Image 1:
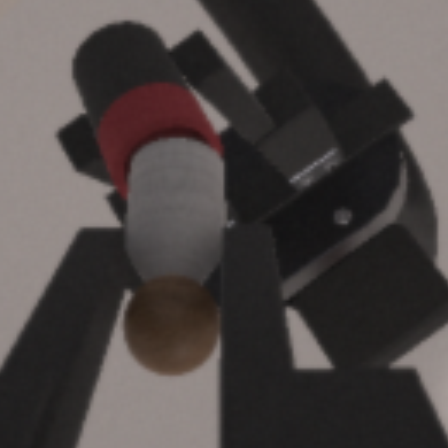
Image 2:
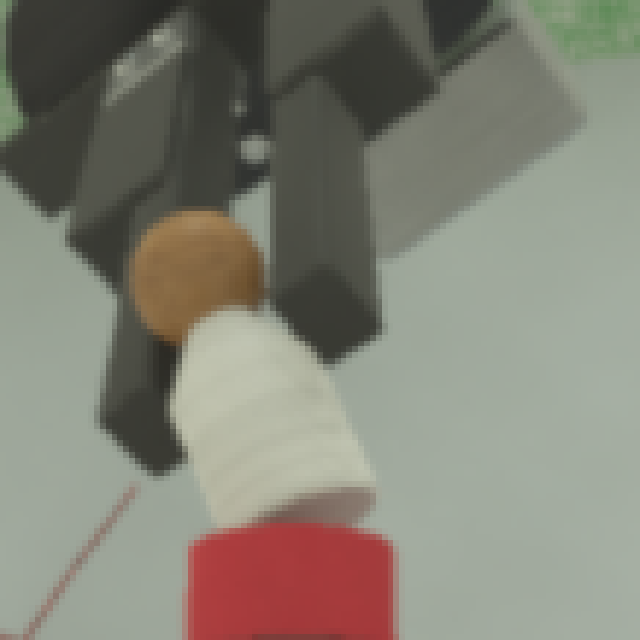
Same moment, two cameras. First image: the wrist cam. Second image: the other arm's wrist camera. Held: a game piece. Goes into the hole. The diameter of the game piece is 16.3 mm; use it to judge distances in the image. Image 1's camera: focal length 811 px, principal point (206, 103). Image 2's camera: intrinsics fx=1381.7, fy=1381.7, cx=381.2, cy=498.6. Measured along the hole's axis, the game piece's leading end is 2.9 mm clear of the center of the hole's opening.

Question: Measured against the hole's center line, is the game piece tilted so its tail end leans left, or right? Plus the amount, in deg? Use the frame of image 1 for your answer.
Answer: Left, 21 degrees

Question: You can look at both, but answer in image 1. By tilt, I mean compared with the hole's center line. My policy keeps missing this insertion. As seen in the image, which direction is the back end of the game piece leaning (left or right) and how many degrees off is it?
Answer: Left, 21 degrees
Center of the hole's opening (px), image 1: (168, 163)
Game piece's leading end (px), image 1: (177, 167)
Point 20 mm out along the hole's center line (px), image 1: (205, 241)
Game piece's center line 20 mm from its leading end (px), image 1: (174, 265)
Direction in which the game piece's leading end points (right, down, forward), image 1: [0.00, -0.72, 0.70]
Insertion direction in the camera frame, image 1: [-0.34, -0.57, 0.75]
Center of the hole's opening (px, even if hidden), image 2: (291, 553)
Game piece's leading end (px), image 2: (306, 526)
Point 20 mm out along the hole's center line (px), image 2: (290, 365)
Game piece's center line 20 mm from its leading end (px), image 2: (234, 359)
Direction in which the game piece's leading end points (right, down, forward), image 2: [0.39, 0.86, -0.32]
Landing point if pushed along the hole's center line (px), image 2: (306, 554)
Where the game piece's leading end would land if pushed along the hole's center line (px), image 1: (172, 156)

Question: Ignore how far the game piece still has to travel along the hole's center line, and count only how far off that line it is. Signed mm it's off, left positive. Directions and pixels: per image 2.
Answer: -1 mm
